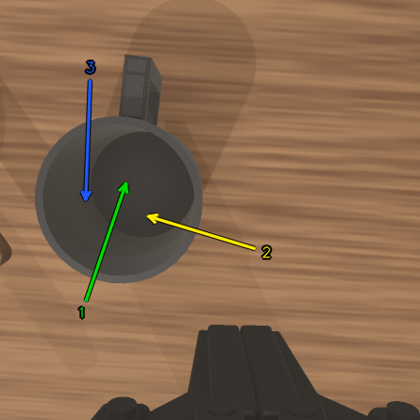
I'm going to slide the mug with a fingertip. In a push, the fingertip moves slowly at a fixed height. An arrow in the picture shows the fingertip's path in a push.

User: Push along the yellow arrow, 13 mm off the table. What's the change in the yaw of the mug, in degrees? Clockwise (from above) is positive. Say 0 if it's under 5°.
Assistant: 51
